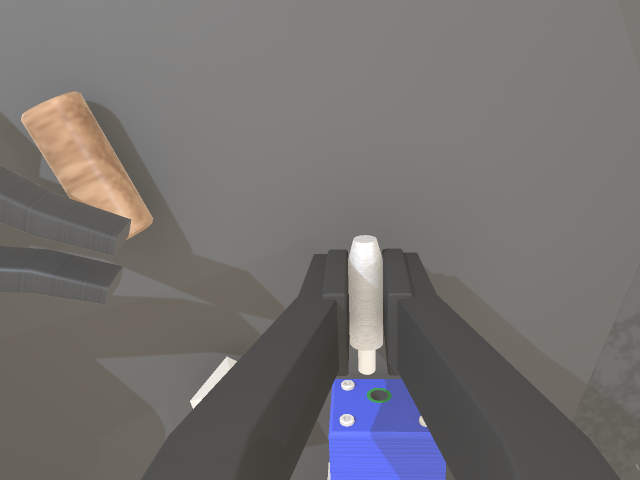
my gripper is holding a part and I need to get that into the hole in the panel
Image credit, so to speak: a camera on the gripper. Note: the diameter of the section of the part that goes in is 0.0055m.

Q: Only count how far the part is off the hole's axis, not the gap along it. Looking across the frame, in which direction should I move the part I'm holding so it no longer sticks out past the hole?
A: To the right.
